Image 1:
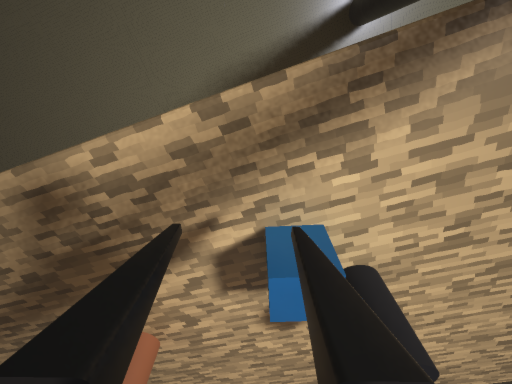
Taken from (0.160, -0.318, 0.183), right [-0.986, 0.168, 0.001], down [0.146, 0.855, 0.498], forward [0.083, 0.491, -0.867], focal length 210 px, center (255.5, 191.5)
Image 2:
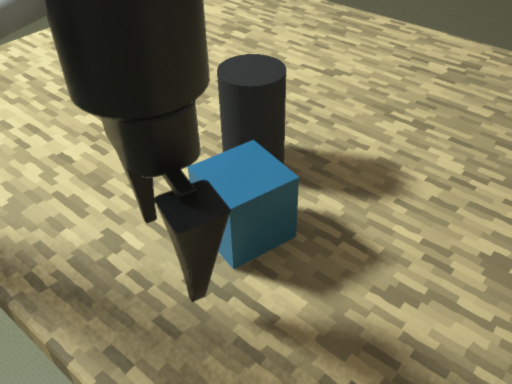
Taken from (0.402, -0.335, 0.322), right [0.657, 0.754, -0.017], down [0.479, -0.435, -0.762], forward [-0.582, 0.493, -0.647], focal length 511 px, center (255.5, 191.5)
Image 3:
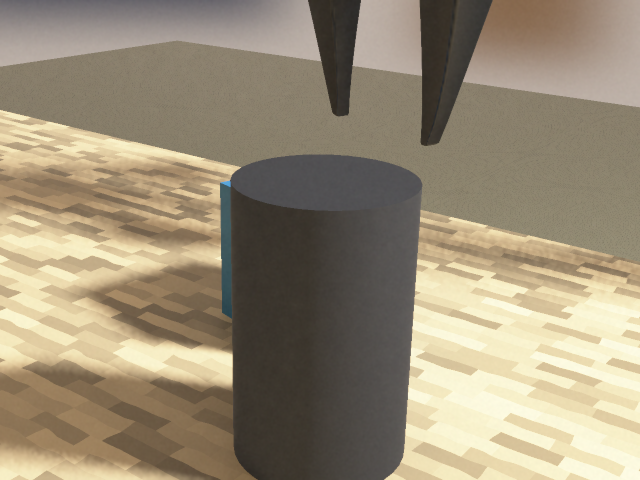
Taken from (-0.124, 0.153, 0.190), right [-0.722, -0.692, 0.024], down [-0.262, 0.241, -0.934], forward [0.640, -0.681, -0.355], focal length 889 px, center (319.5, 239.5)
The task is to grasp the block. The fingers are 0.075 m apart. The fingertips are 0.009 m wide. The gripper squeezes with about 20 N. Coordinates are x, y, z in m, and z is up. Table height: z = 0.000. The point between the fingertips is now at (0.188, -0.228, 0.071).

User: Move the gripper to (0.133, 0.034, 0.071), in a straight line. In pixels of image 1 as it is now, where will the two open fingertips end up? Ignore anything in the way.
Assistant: (293, 381) and (352, 381)

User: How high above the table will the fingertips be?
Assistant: 0.071 m

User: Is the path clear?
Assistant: No

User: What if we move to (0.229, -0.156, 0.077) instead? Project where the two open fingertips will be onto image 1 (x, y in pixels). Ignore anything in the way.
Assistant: (162, 304) and (251, 306)

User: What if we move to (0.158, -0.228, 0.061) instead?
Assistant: (226, 213) and (331, 215)

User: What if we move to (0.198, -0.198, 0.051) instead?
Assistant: (190, 241) and (279, 243)

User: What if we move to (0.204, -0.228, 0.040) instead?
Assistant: (174, 205) and (266, 208)
